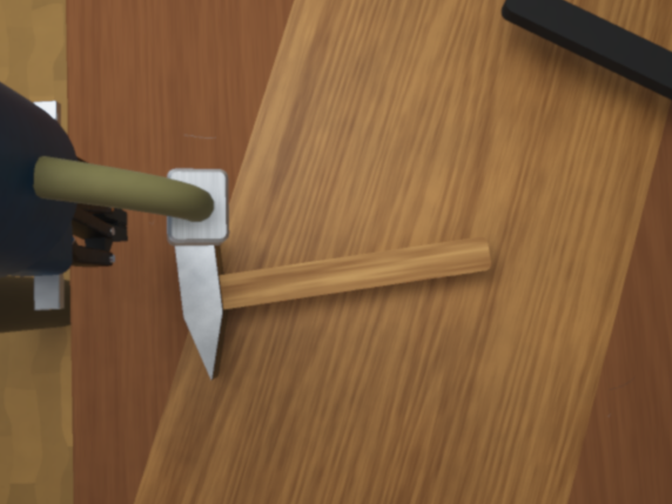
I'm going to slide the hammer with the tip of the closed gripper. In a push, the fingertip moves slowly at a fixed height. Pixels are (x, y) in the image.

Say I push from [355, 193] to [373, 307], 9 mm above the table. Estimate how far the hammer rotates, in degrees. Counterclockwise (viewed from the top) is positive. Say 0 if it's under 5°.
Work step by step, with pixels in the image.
In the image, it goes mostly down.
The center of mass is at [220, 288].
The push's line passes right of the center of mass.
Pushing down, right of the center of mass, turns it clockwise.
Answer: -23
